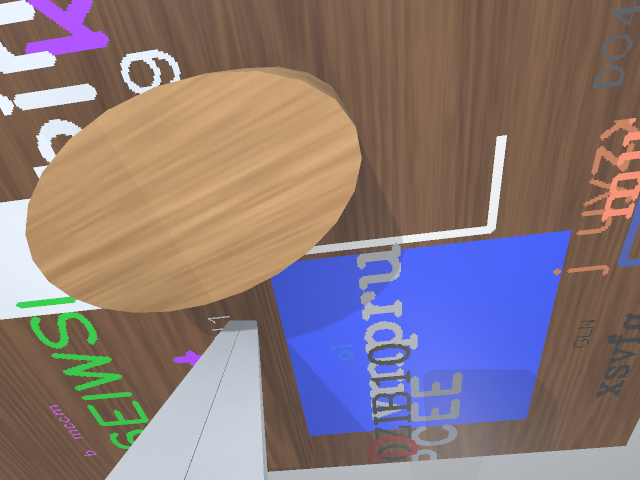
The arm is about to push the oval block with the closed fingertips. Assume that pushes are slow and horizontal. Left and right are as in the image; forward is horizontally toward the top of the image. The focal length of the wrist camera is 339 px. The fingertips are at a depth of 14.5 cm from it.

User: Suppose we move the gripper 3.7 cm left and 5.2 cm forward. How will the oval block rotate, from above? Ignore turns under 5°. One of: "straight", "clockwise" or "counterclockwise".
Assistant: clockwise

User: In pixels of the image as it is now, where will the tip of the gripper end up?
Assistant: [126, 218]
